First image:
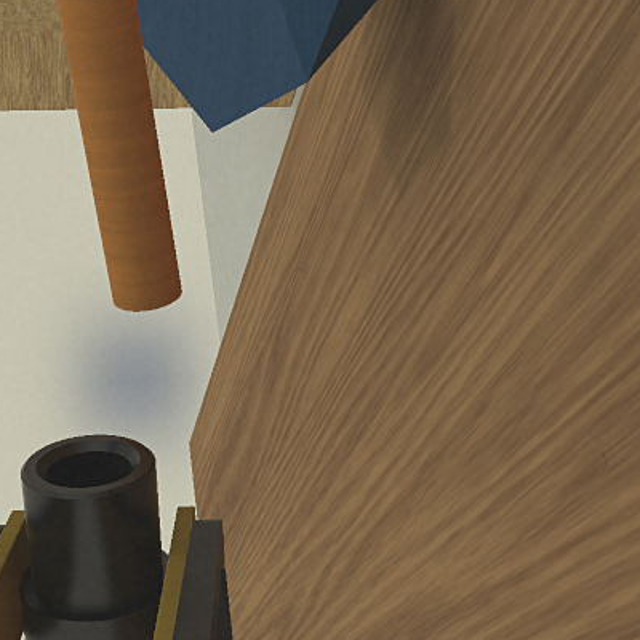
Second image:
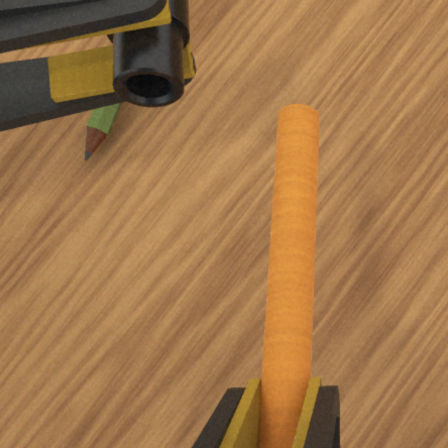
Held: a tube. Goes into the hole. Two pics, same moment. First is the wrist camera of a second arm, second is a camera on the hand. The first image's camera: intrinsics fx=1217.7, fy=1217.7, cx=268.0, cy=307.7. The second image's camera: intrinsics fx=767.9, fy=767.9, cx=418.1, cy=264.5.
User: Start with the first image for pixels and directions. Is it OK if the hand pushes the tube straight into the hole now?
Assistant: Not yet. Tilt the tube's back end 6 deg to the right and 5 deg further from the camera, pivoting on its leading end. Shift the tube 8.4 mm to the left and 30.0 mm nearer to the camera. Then slide it straight in.
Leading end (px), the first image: [147, 295]
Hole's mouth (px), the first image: [88, 462]
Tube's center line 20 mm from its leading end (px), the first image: [122, 149]
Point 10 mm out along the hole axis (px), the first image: [80, 377]
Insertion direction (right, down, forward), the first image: [0.03, 0.94, 0.35]
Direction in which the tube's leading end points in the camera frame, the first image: [0.11, 0.89, 0.44]
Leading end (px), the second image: [298, 116]
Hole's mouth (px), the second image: [149, 89]
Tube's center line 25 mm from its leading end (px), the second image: [294, 217]
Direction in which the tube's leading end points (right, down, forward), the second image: [-0.03, -0.90, 0.43]
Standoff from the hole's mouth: 8.0 mm
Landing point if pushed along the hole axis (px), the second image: [296, 85]
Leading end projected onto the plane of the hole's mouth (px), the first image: [151, 352]
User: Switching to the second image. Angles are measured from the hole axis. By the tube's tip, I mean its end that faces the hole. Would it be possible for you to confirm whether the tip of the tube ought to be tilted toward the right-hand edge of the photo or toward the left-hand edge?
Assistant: It ought to be tilted toward the left-hand edge.
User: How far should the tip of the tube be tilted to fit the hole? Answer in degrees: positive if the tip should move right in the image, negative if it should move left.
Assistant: -7°
